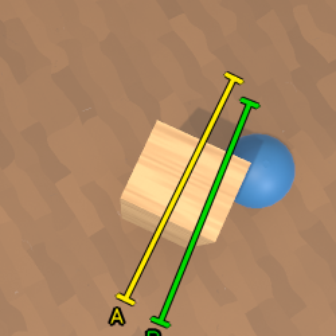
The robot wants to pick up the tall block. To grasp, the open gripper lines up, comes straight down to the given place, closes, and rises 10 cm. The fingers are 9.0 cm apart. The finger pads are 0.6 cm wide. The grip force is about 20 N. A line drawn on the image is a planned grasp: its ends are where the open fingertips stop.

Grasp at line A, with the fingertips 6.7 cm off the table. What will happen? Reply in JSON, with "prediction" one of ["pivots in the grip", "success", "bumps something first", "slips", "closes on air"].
{"prediction": "success"}
